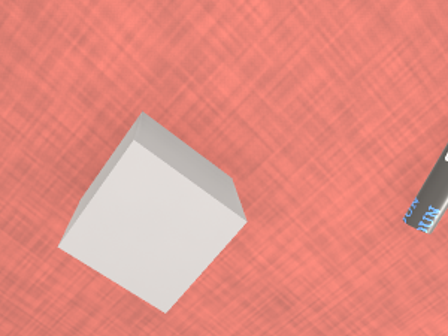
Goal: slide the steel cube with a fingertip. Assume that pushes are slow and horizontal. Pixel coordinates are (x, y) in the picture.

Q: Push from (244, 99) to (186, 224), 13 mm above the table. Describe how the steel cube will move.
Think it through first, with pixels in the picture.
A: In the picture, it goes mostly down.
The center of mass is at (153, 209). Projected to the push's height, it's at (154, 197).
The push's line passes right of the center of mass.
Pushing down, right of the center of mass, turns it clockwise.
Answer: It slides, and turns clockwise by about 50° (seen from above).
